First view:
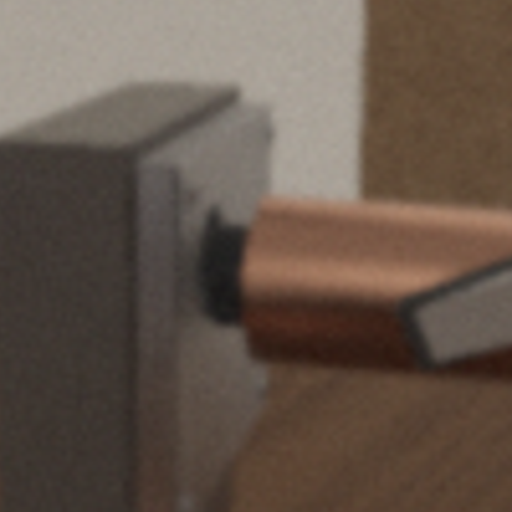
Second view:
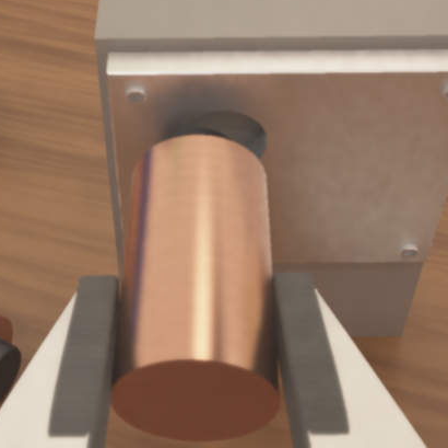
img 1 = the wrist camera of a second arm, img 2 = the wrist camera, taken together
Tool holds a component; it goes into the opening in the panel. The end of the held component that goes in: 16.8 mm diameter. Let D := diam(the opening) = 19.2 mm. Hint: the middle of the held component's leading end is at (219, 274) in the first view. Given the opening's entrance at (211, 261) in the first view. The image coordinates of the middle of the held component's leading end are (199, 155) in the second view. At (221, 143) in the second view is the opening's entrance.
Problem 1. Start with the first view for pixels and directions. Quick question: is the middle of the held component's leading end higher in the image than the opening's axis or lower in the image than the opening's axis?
lower
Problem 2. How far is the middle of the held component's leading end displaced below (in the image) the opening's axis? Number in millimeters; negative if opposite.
2
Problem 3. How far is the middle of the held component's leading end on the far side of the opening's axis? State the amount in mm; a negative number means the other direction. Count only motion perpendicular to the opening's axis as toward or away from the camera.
-4
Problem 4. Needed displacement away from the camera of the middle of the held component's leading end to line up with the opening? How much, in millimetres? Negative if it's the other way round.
4
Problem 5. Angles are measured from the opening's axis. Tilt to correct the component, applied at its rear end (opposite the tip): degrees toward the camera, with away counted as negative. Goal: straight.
-2°
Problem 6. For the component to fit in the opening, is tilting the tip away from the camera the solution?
No
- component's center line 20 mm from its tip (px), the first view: (340, 284)
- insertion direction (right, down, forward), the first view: [-0.98, -0.06, 0.20]
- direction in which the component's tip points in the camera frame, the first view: [-0.97, -0.07, 0.23]
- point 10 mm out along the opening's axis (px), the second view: (223, 179)
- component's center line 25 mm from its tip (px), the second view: (197, 255)
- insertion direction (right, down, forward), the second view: [0.00, -0.65, 0.76]
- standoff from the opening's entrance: 2 mm
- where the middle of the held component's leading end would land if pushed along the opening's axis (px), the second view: (199, 146)
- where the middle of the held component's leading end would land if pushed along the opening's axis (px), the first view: (204, 273)
